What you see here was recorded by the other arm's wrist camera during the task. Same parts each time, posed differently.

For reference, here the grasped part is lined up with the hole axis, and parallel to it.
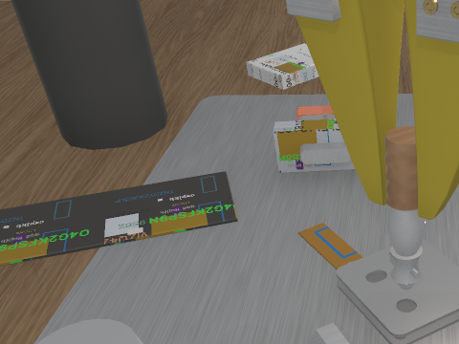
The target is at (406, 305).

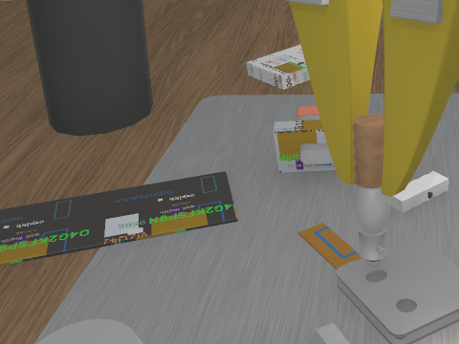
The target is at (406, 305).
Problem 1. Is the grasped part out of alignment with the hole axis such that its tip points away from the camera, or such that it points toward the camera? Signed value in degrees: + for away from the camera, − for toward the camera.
-4
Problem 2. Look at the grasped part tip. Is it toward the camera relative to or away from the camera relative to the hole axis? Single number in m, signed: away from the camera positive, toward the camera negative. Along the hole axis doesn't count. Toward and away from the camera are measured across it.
0.0255
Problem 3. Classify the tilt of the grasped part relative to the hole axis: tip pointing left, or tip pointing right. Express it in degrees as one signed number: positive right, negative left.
-1

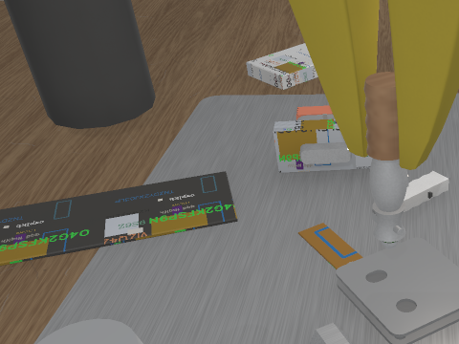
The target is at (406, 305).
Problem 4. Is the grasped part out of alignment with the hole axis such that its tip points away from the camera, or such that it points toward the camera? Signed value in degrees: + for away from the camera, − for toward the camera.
0
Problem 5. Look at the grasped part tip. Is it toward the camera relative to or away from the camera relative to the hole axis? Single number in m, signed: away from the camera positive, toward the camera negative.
0.0035
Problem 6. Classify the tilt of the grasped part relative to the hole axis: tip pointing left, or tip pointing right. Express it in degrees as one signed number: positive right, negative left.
0

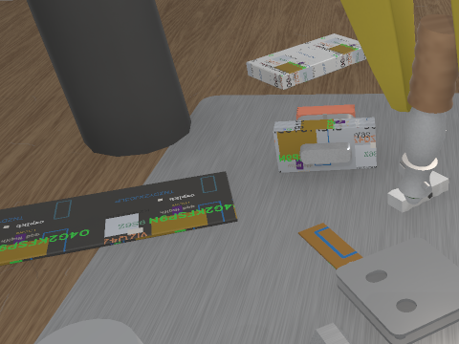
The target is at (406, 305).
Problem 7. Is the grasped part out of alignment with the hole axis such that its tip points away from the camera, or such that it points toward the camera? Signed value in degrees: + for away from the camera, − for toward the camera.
6
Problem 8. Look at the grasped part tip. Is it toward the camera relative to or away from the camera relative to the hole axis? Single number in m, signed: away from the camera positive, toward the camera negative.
0.0042
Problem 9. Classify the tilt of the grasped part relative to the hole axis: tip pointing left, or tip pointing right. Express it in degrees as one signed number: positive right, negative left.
-7
